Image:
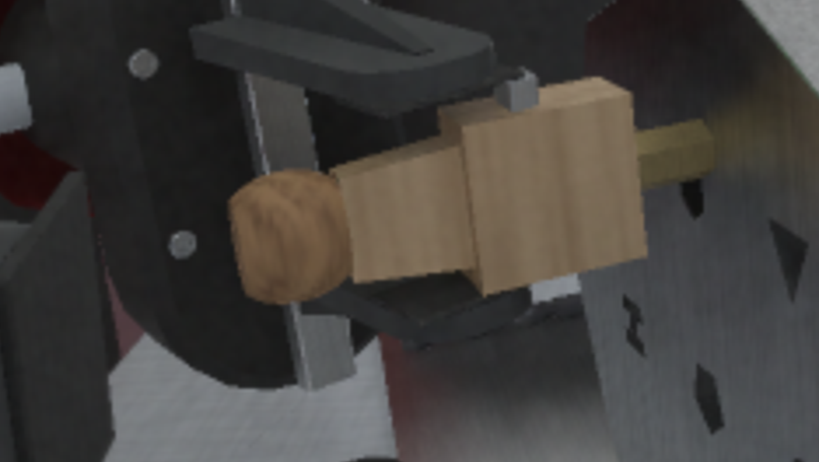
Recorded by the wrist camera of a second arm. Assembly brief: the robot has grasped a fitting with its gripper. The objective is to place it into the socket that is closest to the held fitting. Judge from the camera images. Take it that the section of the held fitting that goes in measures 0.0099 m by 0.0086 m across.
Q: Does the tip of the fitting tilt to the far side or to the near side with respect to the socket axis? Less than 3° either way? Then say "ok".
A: ok
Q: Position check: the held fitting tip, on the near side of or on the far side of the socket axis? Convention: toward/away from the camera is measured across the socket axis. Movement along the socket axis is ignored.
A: Near side
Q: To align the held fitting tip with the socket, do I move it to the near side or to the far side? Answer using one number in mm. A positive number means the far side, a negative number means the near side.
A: 10.9
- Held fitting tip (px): [704, 147]
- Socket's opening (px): [691, 187]
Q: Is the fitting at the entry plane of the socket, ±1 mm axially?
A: Yes
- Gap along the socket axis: 0.3 mm
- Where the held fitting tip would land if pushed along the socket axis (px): [706, 147]
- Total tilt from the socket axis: 2°
